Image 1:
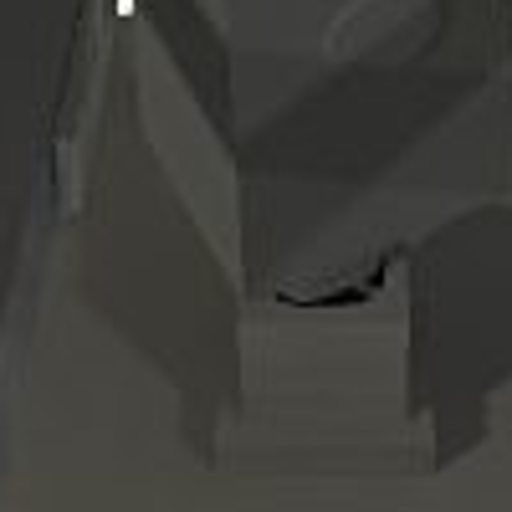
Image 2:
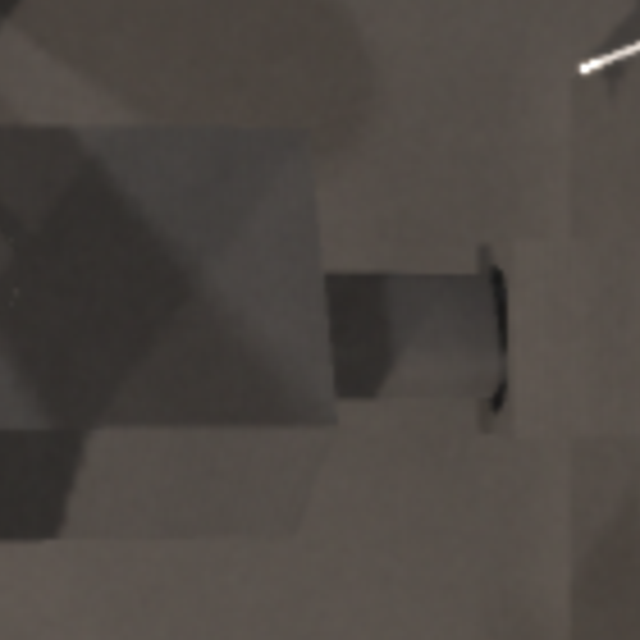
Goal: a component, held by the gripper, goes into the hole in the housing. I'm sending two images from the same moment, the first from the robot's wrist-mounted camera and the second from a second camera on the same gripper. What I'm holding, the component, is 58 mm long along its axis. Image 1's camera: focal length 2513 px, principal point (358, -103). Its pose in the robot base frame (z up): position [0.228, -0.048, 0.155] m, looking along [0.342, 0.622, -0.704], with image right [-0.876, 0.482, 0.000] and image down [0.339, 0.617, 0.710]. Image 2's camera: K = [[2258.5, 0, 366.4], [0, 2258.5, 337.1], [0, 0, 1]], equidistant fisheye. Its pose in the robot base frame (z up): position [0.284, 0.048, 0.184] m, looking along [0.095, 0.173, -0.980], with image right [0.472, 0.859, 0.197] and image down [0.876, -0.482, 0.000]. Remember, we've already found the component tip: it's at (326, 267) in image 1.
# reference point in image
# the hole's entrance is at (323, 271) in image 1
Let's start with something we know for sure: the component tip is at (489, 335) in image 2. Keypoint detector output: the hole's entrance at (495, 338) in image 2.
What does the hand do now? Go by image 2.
Turn the component 27° clockwise, as seen from its tail end. Then slide it straight in.
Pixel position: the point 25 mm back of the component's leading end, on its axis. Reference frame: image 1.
(321, 32)
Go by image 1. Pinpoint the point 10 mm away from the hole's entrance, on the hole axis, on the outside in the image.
(322, 183)
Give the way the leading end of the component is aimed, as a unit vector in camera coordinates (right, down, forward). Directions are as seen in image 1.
[0.00, 0.71, 0.71]
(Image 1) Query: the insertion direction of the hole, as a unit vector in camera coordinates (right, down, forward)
[0.00, 0.70, 0.71]
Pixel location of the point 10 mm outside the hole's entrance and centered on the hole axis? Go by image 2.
(337, 339)
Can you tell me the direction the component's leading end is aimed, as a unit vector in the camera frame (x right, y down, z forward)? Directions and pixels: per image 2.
[0.98, 0.00, 0.19]
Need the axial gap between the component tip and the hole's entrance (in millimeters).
0.4 mm
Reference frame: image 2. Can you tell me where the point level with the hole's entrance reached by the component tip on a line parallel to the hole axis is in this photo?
(495, 335)
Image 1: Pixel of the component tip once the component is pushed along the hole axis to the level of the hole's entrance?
(327, 270)
